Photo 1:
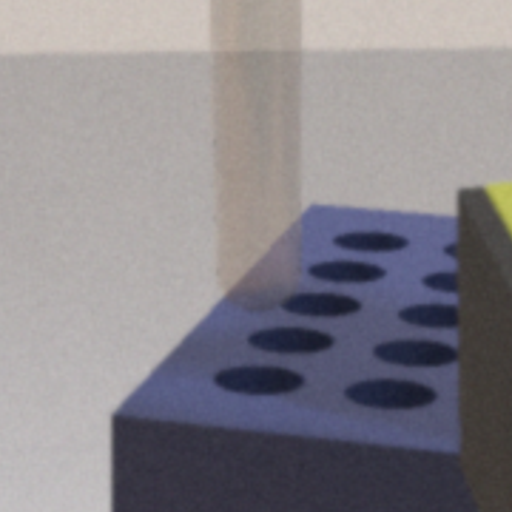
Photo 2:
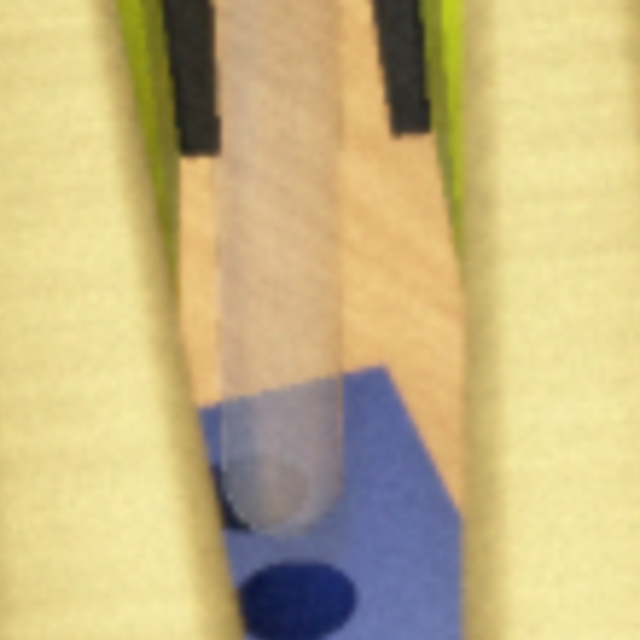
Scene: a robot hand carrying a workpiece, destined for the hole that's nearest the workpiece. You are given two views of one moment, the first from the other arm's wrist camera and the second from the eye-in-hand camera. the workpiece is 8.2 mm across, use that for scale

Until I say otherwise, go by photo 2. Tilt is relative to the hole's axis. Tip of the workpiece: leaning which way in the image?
Left
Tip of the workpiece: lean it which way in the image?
Right
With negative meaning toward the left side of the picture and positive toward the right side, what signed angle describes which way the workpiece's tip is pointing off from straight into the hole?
-3.9°
